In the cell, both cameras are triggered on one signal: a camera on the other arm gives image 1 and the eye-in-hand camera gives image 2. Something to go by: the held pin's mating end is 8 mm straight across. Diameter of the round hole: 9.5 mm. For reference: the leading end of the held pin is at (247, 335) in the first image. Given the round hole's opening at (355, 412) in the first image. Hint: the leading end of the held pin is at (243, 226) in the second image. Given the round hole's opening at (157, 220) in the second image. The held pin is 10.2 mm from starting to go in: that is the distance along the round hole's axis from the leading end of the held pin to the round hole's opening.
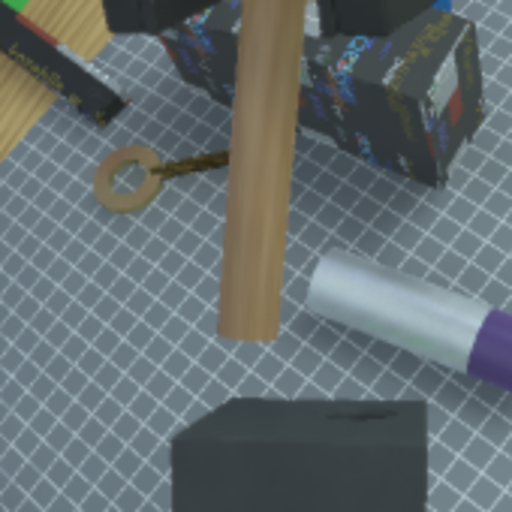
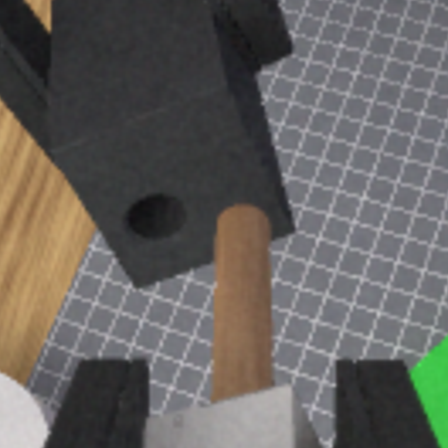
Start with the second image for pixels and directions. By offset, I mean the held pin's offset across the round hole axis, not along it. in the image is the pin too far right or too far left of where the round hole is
too far right

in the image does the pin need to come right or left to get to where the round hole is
left

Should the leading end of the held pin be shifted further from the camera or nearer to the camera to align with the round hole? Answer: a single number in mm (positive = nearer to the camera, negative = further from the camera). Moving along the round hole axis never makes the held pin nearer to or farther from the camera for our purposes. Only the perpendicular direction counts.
-5

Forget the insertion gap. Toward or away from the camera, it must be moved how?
Away from the camera

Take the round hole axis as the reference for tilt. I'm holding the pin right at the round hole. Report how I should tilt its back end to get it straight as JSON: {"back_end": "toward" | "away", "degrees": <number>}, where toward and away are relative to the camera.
{"back_end": "away", "degrees": 5.0}

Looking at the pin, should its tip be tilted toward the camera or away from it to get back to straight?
toward

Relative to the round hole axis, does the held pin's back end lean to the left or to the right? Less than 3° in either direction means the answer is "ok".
Left
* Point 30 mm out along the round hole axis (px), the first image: (356, 183)
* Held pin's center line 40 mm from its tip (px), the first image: (272, 26)
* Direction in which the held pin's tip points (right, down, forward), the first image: [-0.09, 0.96, 0.27]
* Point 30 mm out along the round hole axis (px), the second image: (173, 358)
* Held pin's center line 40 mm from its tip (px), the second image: (242, 420)
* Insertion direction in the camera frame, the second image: [-0.14, -0.64, 0.75]
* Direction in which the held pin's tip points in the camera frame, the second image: [0.00, -0.59, 0.81]
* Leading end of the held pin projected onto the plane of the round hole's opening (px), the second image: (234, 184)
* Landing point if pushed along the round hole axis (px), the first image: (248, 412)

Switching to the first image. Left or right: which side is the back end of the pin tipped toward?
Right

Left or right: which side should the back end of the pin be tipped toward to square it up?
Left

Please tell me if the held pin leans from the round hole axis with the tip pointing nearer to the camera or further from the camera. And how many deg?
Further, 7.4°

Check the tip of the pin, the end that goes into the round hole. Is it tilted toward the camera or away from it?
Away from it
